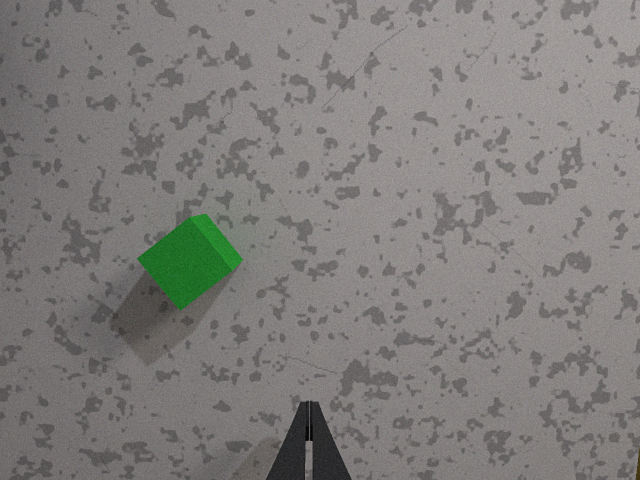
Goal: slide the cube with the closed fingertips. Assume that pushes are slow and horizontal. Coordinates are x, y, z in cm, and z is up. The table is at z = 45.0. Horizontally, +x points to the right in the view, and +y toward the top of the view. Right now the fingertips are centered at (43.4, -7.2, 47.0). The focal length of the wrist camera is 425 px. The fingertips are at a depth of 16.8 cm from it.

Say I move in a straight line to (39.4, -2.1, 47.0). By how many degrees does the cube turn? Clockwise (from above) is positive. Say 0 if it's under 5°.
0

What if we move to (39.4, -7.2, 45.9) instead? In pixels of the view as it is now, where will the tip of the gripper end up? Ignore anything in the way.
(214, 395)

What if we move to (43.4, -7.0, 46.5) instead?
(309, 396)
